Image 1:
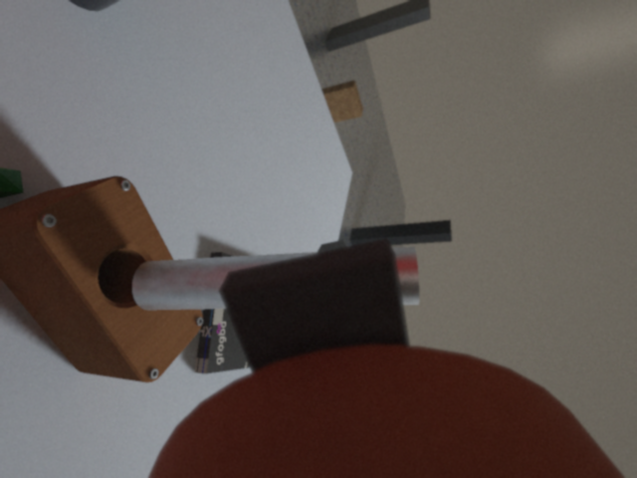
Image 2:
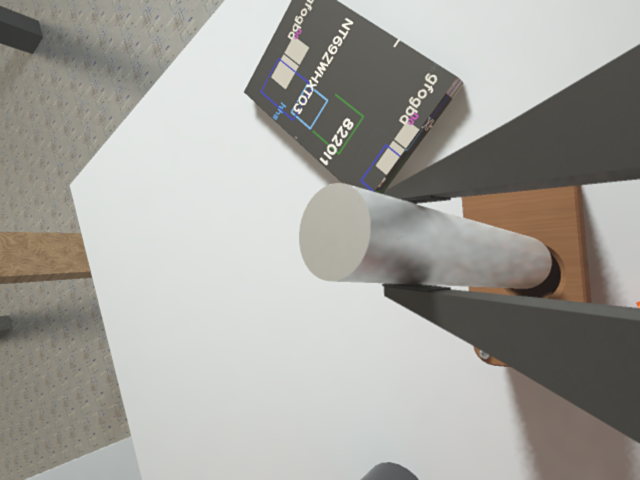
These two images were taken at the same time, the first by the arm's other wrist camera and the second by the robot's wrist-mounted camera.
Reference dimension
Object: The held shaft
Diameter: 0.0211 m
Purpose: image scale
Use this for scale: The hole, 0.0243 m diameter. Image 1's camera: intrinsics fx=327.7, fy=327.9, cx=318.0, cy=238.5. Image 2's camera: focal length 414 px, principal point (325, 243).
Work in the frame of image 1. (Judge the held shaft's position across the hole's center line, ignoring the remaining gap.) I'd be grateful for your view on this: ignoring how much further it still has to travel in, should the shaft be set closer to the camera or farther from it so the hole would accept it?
closer

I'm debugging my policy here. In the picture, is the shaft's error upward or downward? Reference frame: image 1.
Downward

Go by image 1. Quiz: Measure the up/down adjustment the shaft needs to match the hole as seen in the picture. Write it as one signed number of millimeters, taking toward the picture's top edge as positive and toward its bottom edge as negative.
+4.5 mm

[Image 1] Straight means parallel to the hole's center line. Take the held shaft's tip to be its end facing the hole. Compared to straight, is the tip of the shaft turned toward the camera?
Yes

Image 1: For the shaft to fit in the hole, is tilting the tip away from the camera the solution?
Yes
